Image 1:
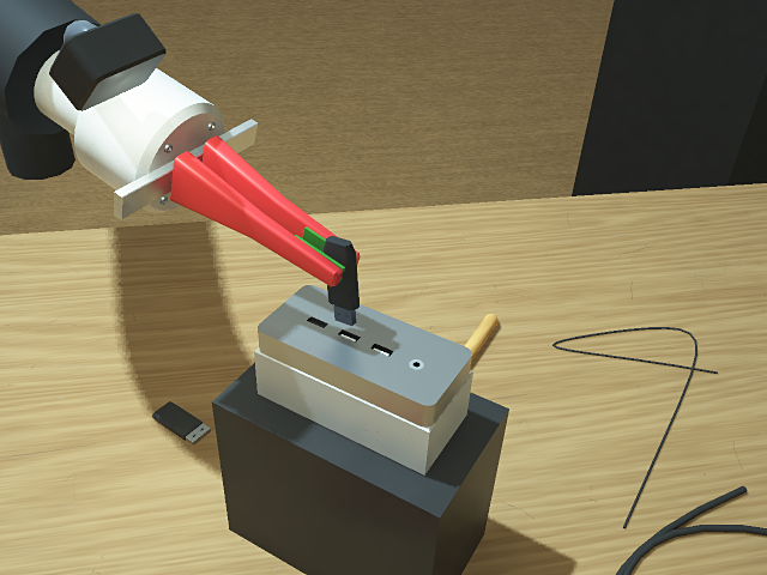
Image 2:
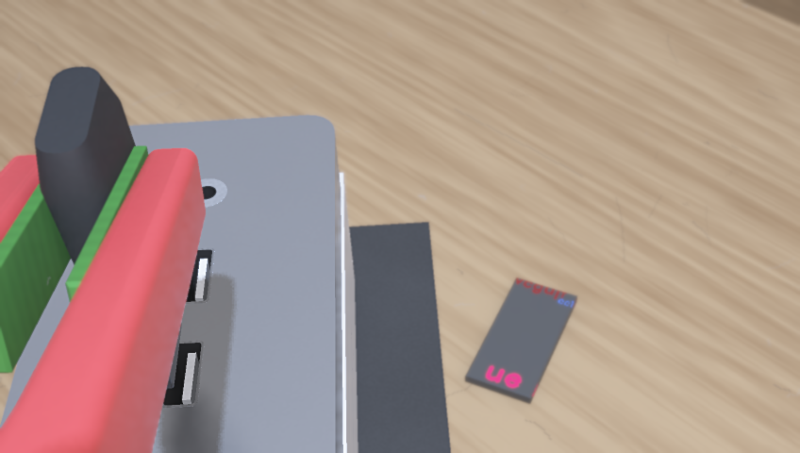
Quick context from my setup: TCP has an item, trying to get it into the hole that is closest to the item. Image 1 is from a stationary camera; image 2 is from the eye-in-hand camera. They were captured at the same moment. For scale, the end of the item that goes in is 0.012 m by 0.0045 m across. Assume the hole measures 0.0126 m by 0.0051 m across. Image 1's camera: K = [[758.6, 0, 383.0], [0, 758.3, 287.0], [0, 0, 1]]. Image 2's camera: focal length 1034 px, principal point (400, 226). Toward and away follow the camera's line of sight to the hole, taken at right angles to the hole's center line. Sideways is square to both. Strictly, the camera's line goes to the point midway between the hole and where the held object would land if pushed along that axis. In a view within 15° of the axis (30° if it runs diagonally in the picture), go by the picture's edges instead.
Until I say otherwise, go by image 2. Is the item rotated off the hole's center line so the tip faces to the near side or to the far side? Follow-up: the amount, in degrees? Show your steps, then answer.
Tip at (163, 356)
50 mm back along its center line: (74, 125)
If it were straight, that would be at (82, 99)
The difference has a component of 22.0 px to the near side
At about 4.9 px/mm, that's 22.0 / 4.9 = 4.5 mm
Its tail end leans asin(4.5 / 50) = 5° that way, so its tip points to the far side
So: 5° to the far side
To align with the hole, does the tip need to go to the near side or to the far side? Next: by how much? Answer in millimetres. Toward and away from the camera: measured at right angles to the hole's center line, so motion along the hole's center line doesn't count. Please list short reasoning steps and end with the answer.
Image 2: tip at (163, 356), hole at (182, 373)
Image 1: tip at (345, 321), hole at (349, 335)
Let g be the gap along the axis, d the offset away from image 2's camera, and s the offset to the right in image 2
s ≈ -2.0 mm
In image 2 it looks 3.4 mm out along the axis: 0.64 g + 0.77 d + 0.01 s = 3.4
In image 1 it looks 8.1 mm out along the axis: 0.76 g - 0.14 d - 0.64 s = 8.1
Solving: g = 8.5 mm, d = -2.6 mm
So: 2.6 mm to the far side
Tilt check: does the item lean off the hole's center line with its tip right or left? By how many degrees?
2° right
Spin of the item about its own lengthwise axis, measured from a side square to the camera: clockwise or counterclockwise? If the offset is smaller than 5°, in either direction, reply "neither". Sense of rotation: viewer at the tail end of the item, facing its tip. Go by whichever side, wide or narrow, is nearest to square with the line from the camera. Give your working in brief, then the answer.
Across its tip, its midline runs from (149, 356) to (178, 355)
Square to the camera, that would run from (149, 361) to (177, 350)
So it's rolled about 24° clockwise
So: Clockwise
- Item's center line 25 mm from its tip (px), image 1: (342, 284)
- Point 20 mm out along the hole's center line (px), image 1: (349, 308)
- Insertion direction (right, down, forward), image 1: [-0.04, 0.80, 0.60]
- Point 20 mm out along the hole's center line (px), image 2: (157, 291)
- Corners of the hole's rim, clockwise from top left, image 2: (171, 344), (201, 342), (194, 403), (162, 405)
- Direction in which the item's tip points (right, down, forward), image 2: [0.04, 0.64, 0.77]
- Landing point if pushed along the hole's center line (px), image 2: (174, 389)
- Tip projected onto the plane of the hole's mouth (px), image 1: (345, 332)
